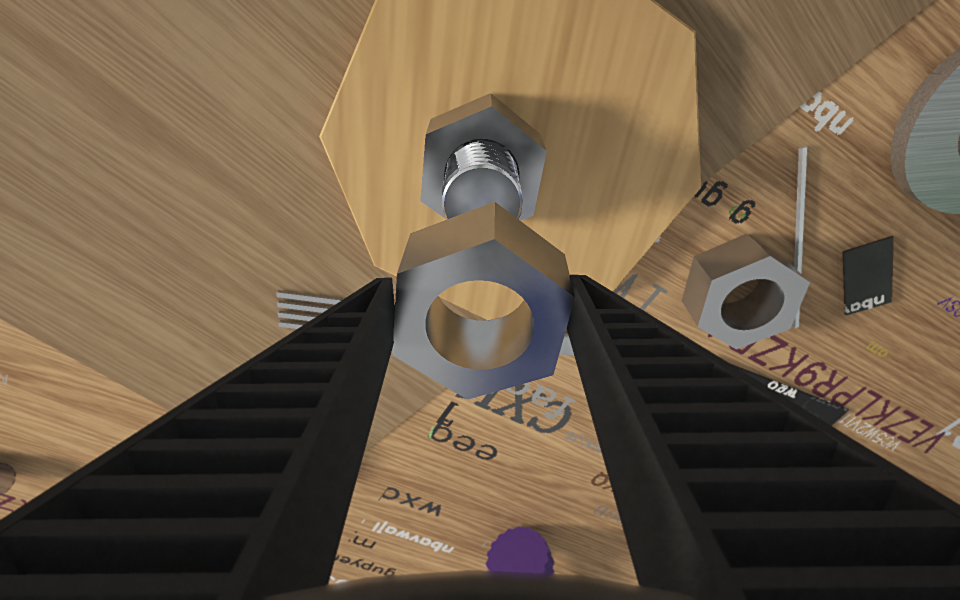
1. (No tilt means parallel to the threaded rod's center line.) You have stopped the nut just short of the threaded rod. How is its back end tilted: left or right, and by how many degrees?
Left, 2°
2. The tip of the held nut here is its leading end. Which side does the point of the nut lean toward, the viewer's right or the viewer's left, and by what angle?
The viewer's right, 2°
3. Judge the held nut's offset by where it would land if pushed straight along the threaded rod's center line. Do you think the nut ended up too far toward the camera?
No
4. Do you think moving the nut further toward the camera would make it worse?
No
